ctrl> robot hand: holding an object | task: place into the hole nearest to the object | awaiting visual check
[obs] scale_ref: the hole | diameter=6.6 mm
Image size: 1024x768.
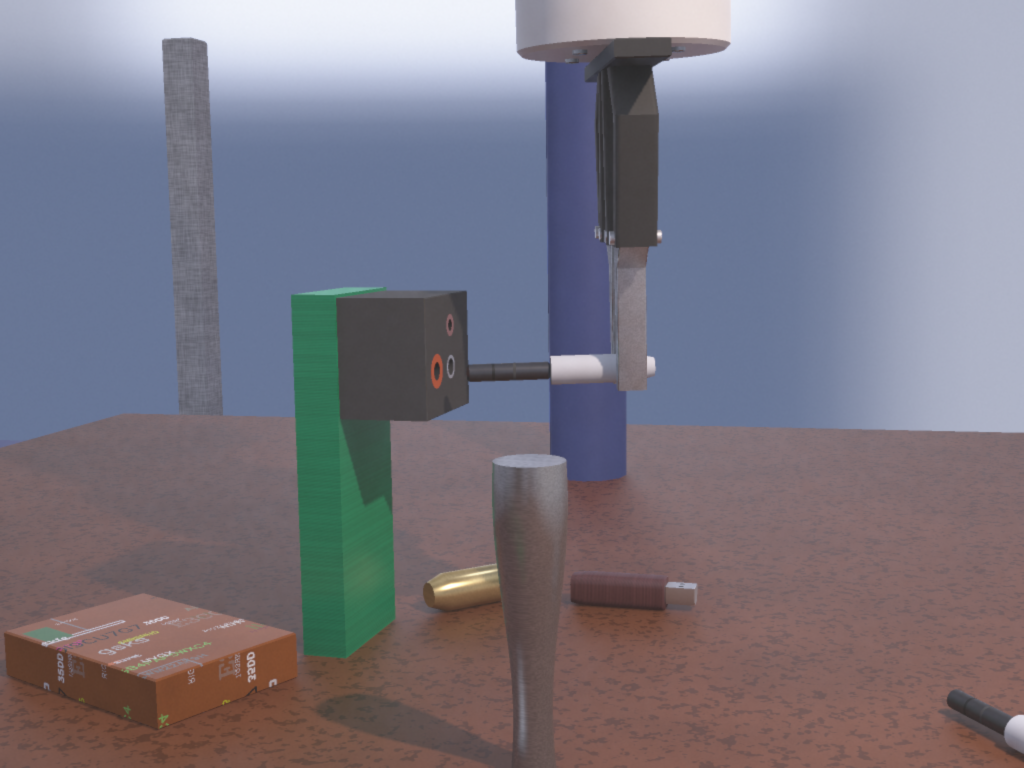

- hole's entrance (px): x=436, y=371
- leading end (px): x=466, y=373
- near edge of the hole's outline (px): x=433, y=371
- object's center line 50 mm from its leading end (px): x=606, y=368
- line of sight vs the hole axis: 71°
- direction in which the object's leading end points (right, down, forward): [-1.00, 0.04, -0.03]
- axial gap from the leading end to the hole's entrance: 10.8 mm
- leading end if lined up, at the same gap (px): x=465, y=371
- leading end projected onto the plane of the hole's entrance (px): x=438, y=372
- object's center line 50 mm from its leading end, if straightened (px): x=604, y=375
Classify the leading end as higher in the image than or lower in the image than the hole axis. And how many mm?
lower, 0.6 mm
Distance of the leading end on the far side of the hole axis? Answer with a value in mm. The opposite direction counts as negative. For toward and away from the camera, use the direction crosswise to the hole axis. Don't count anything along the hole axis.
1.2
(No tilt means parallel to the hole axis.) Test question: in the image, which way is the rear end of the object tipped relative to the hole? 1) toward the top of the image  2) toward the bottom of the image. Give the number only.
1
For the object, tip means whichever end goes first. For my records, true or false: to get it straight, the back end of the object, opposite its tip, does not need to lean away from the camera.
True
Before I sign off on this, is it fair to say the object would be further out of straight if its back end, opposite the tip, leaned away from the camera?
Yes
